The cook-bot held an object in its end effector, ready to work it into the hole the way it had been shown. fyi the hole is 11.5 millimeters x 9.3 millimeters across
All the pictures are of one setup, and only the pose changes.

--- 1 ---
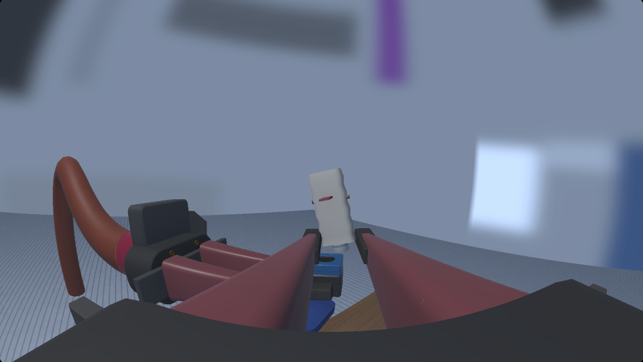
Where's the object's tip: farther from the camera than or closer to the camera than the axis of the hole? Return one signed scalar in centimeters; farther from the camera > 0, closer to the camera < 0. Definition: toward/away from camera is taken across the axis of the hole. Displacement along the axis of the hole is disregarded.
-0.9
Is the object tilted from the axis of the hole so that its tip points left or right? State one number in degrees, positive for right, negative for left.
11
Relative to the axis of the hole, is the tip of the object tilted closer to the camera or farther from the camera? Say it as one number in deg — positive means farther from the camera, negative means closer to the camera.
-2
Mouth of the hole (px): [325, 258]

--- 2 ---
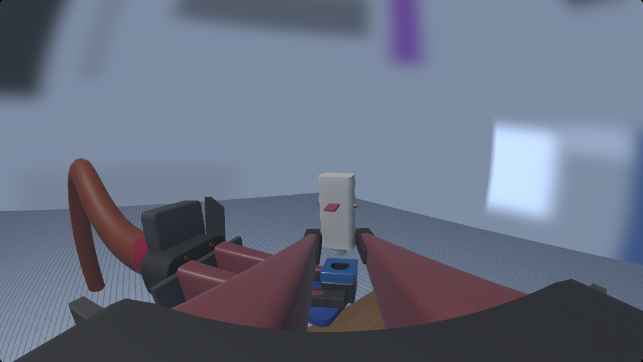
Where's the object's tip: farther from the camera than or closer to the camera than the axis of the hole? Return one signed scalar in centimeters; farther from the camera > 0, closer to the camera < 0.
-0.3
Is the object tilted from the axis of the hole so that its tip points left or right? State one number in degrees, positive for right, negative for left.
1
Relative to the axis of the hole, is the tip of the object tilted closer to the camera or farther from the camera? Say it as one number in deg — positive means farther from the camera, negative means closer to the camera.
8
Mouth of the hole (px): [340, 265]

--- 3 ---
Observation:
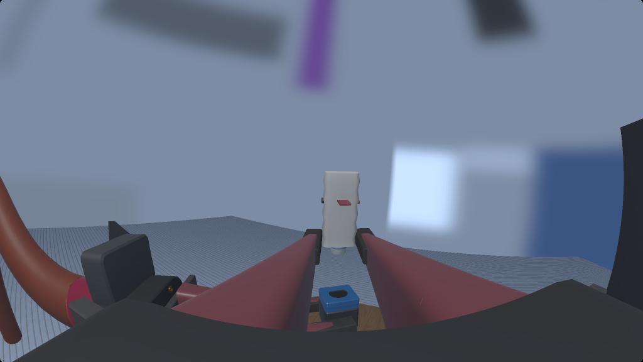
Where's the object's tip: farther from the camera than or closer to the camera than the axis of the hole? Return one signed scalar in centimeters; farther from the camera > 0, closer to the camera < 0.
0.2
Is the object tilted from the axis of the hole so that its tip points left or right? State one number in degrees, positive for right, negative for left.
-3
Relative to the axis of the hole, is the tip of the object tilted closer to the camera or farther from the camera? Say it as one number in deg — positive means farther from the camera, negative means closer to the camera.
7
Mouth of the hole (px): [338, 293]

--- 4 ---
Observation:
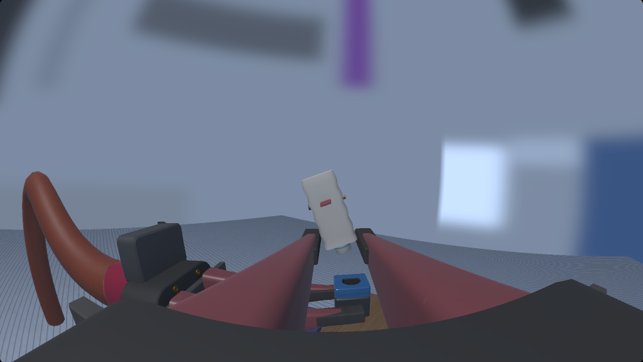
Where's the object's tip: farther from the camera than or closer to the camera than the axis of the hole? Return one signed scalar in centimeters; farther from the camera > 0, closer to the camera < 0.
-0.1
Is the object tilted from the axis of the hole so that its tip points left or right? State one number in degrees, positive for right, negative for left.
17
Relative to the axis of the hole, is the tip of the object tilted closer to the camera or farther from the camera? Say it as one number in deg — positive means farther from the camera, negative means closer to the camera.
6
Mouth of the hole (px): [351, 280]

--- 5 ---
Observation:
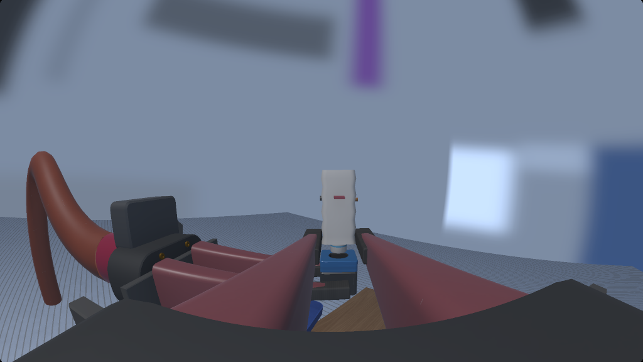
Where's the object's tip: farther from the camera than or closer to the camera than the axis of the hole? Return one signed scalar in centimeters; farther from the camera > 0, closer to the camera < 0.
0.0
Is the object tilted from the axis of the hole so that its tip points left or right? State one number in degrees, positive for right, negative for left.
0
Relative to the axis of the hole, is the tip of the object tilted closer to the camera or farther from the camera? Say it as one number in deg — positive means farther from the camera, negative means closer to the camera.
0
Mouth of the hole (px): [338, 255]

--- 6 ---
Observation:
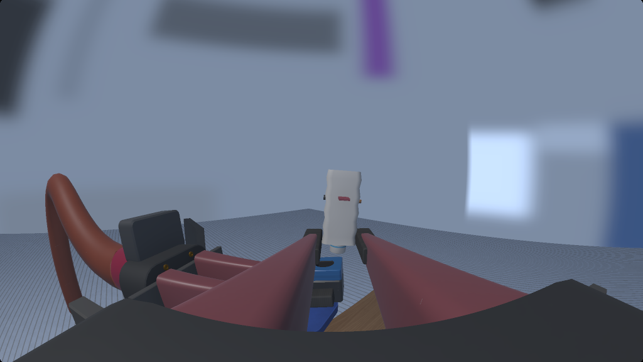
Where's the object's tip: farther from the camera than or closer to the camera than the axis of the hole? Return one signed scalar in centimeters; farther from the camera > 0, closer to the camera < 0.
-0.1
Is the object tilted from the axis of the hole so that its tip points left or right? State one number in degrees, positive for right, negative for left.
-8
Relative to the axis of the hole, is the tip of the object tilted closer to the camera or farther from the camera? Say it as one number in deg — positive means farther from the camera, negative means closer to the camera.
0
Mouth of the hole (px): [324, 263]

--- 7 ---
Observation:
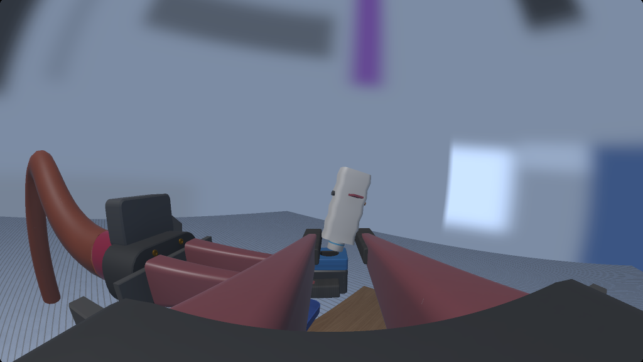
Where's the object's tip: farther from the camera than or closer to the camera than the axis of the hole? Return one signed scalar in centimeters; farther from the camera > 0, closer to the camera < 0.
0.0
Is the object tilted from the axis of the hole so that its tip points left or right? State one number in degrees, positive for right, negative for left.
-16
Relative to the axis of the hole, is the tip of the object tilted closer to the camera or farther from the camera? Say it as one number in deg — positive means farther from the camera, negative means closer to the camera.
-8
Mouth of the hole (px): [329, 252]

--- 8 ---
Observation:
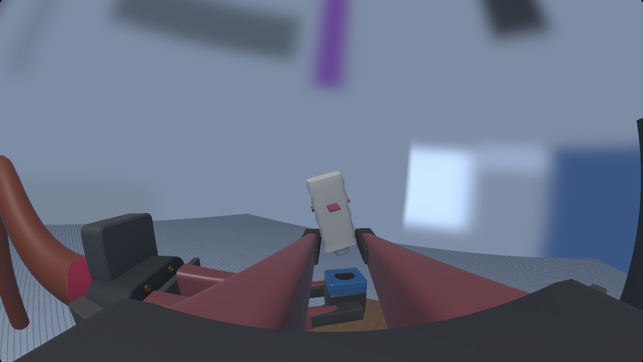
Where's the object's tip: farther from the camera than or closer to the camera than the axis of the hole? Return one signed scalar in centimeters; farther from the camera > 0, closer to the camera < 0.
0.9
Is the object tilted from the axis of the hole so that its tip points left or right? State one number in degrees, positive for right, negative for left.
12
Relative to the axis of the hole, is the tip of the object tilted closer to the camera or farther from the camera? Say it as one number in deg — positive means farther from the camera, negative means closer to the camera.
14
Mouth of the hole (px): [344, 275]
